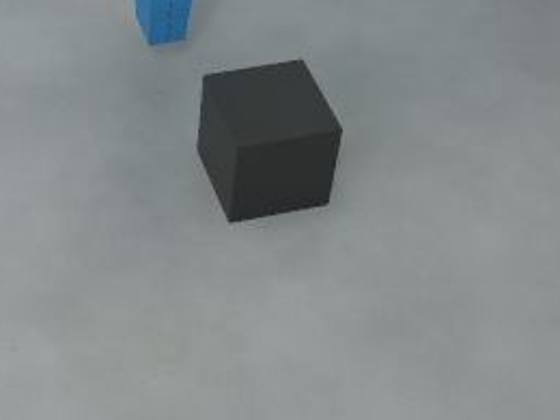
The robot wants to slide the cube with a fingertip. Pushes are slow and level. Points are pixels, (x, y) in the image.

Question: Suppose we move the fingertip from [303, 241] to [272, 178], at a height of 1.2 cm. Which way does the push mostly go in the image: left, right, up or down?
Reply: up

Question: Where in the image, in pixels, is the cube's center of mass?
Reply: [266, 140]

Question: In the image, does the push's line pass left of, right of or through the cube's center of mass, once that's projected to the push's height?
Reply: Through it

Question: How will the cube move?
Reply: It slides along with almost no turn.
